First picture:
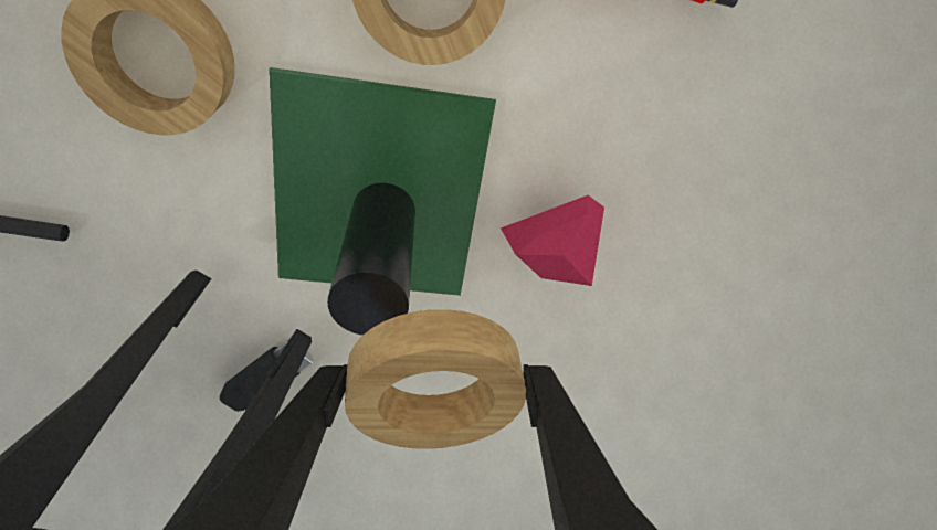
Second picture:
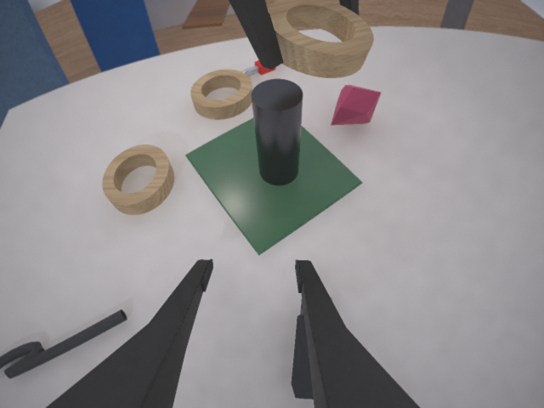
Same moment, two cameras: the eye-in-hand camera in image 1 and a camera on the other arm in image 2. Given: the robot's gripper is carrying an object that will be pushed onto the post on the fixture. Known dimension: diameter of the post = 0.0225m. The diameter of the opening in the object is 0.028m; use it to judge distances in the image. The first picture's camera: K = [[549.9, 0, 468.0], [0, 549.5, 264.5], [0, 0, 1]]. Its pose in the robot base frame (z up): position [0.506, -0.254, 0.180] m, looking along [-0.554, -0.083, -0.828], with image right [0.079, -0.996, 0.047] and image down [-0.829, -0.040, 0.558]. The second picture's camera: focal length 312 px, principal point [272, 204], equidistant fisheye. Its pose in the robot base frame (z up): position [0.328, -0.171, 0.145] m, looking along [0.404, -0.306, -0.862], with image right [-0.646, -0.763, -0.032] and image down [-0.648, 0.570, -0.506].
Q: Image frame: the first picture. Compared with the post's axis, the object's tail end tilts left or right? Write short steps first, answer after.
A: Leading end at [434, 364]
10 mm back along its center line: [436, 398]
If it were straight, that would be at [434, 394]
The difference has a component of 3.1 px right
At about 4.14 px/mm, that's 3.1 / 4.14 = 0.7 mm
Its tail end leans asin(0.7 / 10) = 4° that way, so its leading end points left
=> Right
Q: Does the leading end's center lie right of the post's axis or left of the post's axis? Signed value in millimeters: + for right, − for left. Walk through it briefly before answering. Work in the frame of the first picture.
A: Leading end at [434, 364], post at [368, 305]
Gap along the axis ≈ 19.5 mm
Pushed straight on, it lands at [434, 316]
Its miss has a component of 67.0 px right
Scale that way ≈ 3.58 px/mm
Offset = 67.0 / 3.58 = 18.7 mm
=> 18.7
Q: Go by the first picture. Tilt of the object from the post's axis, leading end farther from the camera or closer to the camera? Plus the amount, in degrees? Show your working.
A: If it were straight, the object would be seen about 44° from end-on
It's seen about 55° from end-on
Its tail end leans 55 - 44 = 11° farther from the camera, so its leading end points closer to the camera
=> Closer, 11°
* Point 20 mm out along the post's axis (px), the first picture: [360, 355]
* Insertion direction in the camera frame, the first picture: [-0.05, -0.56, 0.83]
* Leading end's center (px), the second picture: [314, 44]
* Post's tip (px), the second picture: [277, 93]
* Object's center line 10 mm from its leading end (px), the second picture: [320, 25]
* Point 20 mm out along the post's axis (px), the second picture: [276, 55]
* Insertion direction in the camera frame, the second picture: [0.03, 0.51, 0.86]
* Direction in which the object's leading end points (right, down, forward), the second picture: [-0.13, 0.42, 0.90]
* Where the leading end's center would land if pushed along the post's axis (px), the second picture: [312, 80]
